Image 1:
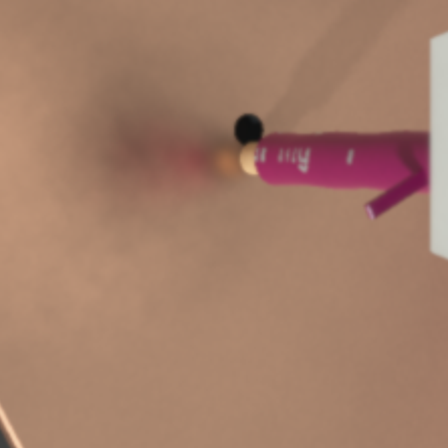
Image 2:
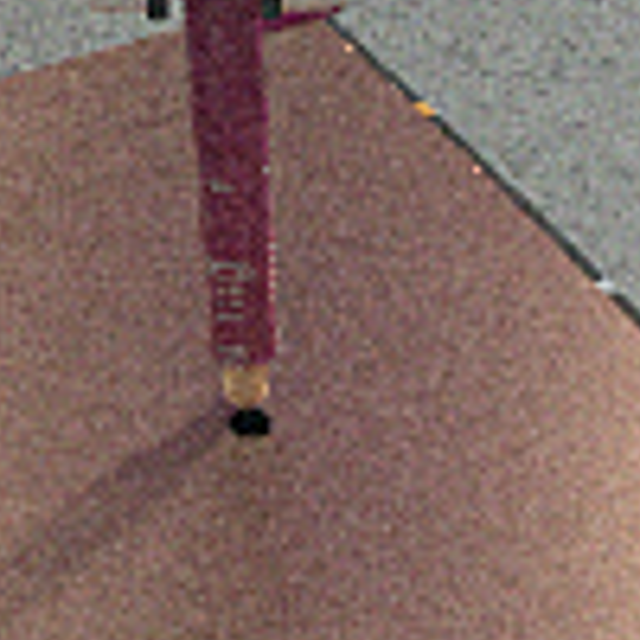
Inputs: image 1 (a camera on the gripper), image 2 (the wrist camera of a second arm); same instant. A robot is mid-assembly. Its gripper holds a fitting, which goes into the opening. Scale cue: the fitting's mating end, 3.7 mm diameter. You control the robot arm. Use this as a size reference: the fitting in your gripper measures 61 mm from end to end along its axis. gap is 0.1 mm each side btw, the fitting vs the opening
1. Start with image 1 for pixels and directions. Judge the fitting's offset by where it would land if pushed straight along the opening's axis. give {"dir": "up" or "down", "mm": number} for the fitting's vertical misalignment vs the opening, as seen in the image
{"dir": "down", "mm": 3.3}
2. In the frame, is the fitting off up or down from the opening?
down
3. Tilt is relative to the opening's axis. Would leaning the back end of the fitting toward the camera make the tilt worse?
No
